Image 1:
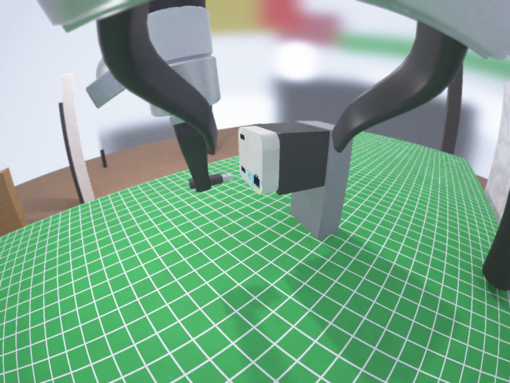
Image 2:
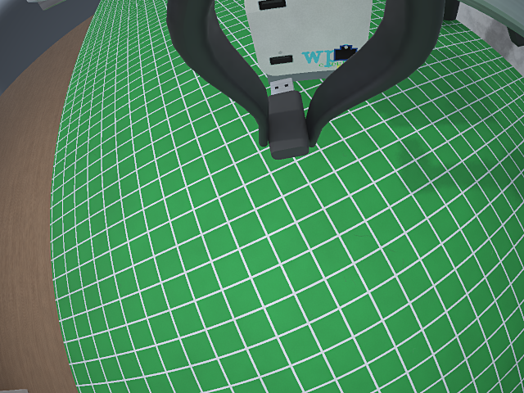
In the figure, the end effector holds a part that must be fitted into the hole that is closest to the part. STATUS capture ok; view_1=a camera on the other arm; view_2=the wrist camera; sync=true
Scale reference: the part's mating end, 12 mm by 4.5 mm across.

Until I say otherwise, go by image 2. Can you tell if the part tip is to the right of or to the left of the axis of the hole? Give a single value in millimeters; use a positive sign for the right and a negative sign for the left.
-1.7

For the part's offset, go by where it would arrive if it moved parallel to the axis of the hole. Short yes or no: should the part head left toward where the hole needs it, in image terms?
No

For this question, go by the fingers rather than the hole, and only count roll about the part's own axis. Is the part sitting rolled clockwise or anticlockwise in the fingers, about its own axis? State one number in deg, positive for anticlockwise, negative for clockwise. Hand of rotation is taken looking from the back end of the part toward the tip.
18

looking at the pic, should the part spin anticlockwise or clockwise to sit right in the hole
clockwise

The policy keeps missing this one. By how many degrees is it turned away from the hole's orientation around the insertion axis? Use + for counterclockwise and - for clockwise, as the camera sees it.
8°

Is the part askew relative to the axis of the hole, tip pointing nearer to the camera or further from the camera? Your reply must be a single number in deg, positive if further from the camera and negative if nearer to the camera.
-1

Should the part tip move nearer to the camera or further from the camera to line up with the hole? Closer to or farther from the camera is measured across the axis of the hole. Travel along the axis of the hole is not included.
Nearer
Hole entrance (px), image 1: [243, 169]
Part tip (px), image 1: [231, 176]
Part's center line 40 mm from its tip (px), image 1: [195, 183]
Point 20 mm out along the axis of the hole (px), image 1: [225, 172]
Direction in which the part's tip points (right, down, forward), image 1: [0.93, -0.19, 0.33]
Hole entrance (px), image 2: [281, 59]
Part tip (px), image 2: [281, 82]
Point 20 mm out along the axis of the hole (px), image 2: [284, 82]
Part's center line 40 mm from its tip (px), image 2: [288, 141]
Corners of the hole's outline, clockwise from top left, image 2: [269, 57], [292, 54], [292, 62], [270, 64]
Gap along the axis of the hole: 12.6 mm
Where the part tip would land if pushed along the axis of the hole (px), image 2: [279, 68]
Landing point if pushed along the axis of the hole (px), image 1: [242, 174]

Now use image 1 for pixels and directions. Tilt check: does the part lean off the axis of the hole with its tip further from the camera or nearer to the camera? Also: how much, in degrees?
Nearer, 1°

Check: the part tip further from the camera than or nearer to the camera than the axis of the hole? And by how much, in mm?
Further, 3.8 mm

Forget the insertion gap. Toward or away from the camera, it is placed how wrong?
Too far away from the camera
